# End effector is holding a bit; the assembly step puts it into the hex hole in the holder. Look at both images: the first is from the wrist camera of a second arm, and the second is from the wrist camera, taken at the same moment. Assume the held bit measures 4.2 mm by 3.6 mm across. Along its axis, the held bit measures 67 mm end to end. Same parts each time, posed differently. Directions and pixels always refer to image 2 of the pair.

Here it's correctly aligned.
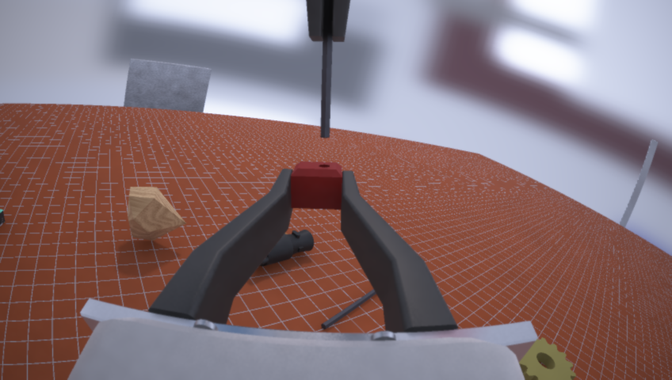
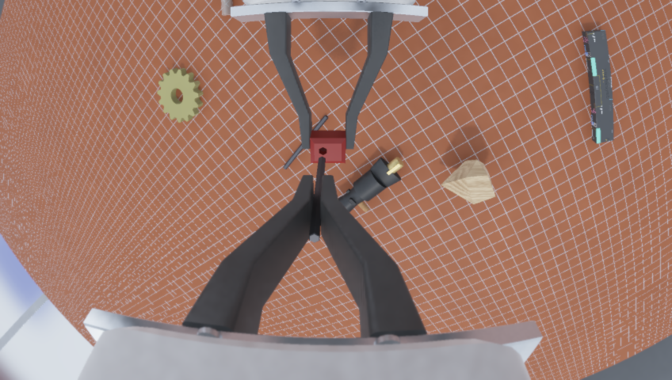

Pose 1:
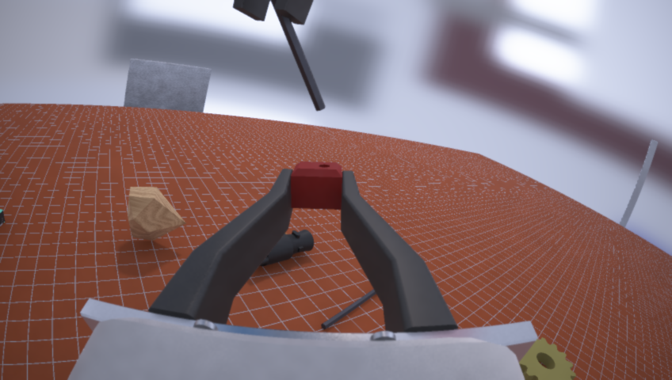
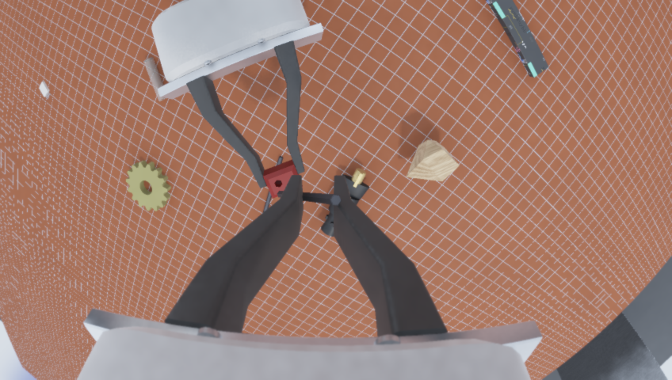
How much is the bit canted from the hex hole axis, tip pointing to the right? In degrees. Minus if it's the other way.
-16
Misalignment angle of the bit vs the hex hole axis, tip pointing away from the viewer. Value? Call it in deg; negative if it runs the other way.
19
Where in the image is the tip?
[280, 194]
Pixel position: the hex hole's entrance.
[278, 183]

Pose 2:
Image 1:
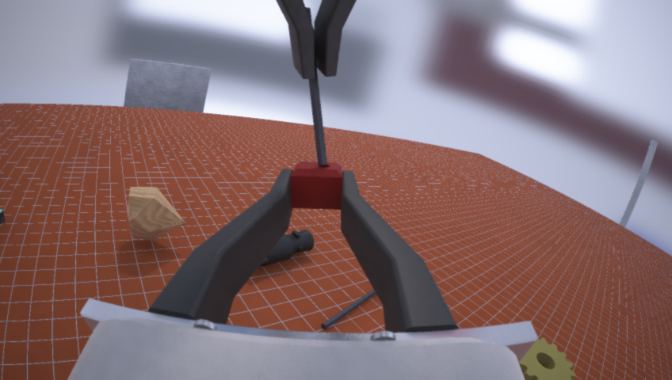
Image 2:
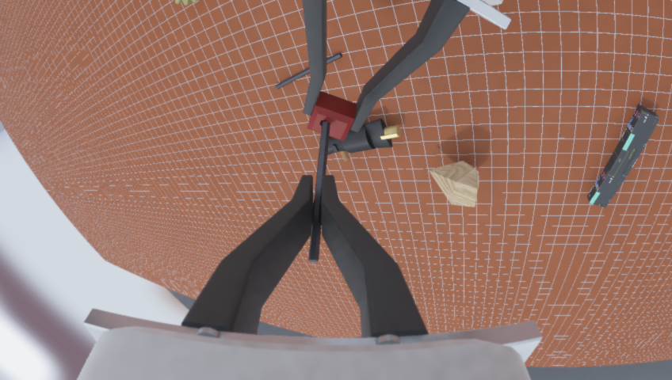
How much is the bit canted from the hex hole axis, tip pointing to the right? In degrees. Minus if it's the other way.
-7
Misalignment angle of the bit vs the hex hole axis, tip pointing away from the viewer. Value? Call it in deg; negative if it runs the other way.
-13
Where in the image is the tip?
[326, 123]
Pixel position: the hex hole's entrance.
[324, 123]

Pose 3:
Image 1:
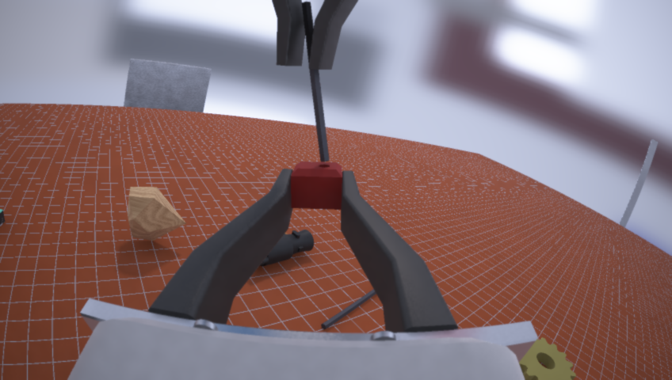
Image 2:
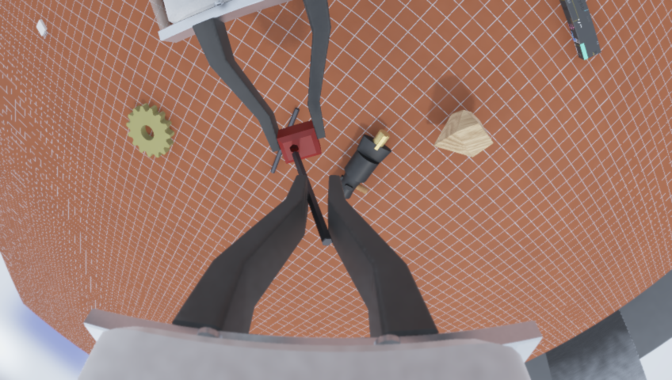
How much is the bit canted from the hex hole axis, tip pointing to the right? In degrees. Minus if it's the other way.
-10
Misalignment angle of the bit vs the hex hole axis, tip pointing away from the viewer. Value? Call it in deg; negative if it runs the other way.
-3
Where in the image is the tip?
[295, 154]
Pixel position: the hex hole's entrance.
[294, 148]

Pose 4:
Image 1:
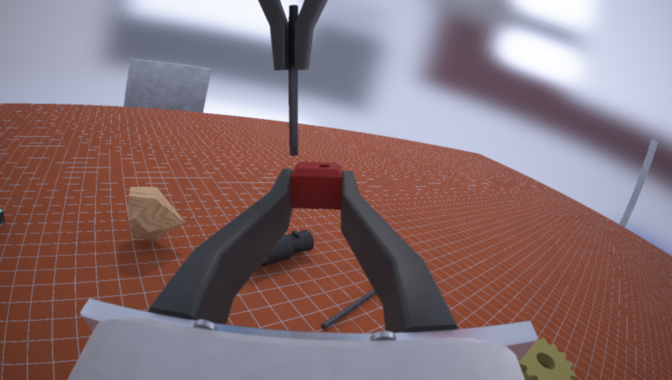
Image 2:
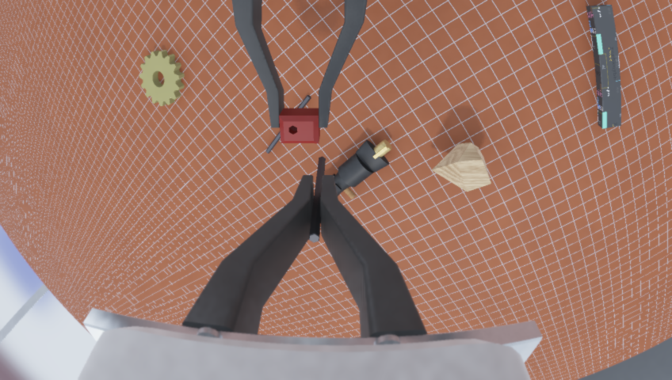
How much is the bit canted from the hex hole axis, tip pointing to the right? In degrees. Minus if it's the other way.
0
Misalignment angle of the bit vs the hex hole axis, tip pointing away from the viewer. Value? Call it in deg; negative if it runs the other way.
2
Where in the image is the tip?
[322, 159]
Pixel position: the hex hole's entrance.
[293, 130]
